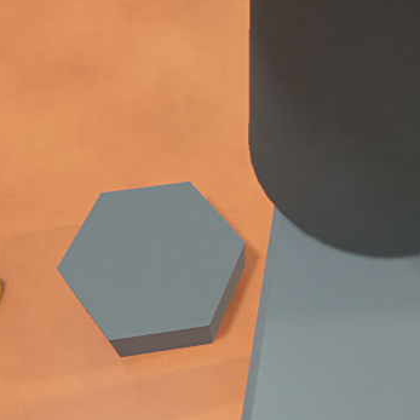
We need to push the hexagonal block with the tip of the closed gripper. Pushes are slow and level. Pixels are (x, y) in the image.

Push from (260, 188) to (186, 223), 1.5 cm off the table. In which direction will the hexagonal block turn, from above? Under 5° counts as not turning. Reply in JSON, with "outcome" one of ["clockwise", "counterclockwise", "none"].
{"outcome": "counterclockwise"}
